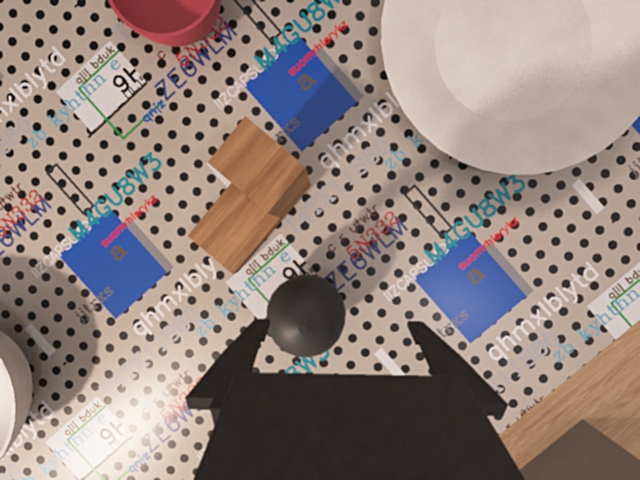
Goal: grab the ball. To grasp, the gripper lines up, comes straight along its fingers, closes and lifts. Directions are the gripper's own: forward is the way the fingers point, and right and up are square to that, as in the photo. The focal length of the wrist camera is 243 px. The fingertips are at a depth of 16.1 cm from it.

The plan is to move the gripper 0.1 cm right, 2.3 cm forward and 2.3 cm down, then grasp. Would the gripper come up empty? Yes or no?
Yes

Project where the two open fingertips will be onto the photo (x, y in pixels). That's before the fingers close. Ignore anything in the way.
(279, 324) and (395, 326)

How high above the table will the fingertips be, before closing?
4.2 cm
